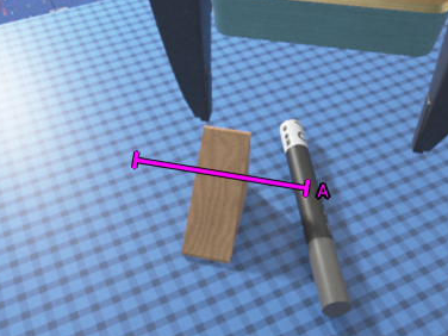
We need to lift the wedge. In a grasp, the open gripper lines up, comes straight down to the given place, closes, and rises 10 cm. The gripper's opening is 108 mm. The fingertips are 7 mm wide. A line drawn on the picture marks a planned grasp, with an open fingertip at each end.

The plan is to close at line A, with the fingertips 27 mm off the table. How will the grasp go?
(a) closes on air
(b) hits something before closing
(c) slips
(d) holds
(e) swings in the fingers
d
